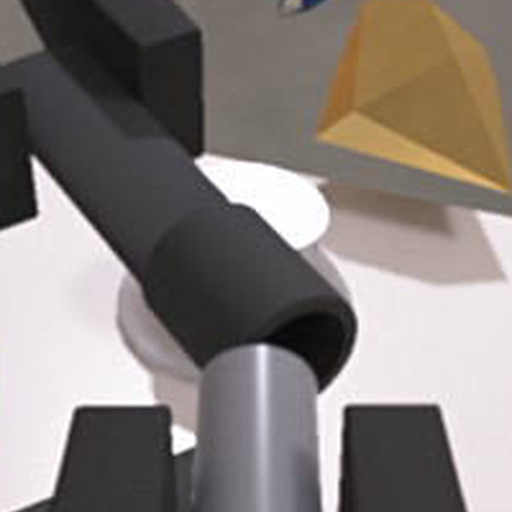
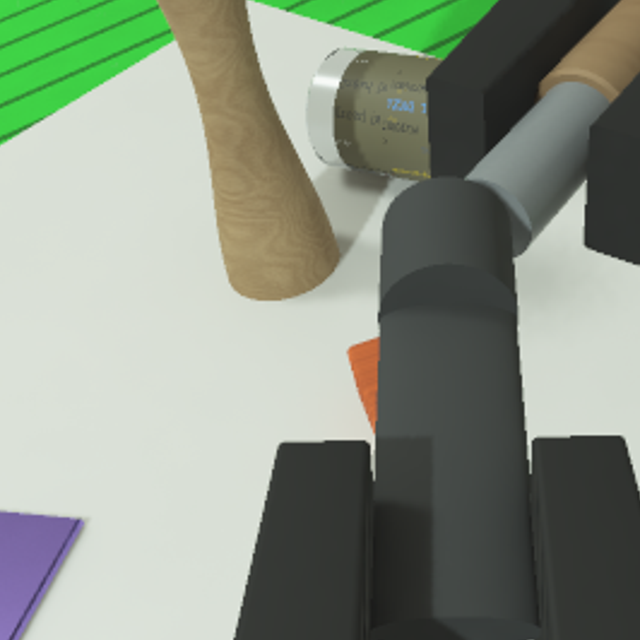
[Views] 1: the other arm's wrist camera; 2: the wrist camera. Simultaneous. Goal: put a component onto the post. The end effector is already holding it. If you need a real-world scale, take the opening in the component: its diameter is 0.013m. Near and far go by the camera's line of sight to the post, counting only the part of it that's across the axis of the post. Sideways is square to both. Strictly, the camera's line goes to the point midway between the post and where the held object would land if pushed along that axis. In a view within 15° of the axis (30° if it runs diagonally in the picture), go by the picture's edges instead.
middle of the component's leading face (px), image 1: [294, 361]
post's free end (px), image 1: [256, 389]
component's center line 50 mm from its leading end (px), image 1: [78, 120]
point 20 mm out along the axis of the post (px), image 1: [256, 265]
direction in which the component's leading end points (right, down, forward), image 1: [0.53, 0.59, -0.61]
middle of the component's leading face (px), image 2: [446, 229]
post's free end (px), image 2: [490, 219]
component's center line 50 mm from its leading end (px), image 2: [452, 524]
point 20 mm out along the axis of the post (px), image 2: [407, 310]
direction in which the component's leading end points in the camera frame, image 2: [0.01, -0.66, 0.75]
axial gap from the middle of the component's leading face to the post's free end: 4 mm
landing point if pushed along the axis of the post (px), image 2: [463, 211]
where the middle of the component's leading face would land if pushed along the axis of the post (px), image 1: [295, 390]

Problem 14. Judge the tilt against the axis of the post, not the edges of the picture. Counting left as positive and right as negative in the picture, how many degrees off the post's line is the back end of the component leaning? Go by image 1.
32°

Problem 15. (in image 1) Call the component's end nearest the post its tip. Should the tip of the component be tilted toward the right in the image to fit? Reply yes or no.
no

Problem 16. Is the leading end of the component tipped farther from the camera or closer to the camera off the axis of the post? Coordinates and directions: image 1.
farther

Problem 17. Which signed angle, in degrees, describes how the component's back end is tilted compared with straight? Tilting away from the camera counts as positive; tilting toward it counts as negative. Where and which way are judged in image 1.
-4°

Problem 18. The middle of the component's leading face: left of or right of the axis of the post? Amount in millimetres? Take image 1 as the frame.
right, 4 mm

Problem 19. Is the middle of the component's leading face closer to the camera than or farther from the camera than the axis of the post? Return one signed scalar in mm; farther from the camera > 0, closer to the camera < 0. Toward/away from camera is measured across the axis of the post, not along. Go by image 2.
2

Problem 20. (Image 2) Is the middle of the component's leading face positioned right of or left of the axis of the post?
left
